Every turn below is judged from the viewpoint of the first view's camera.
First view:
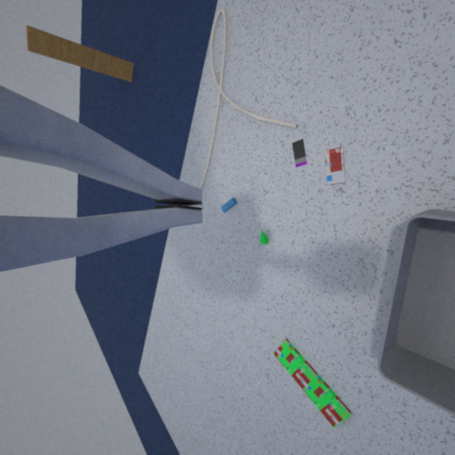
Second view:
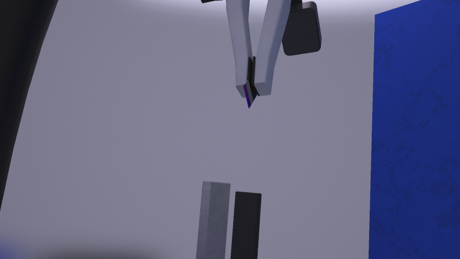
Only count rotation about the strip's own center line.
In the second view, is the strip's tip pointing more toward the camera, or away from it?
Toward
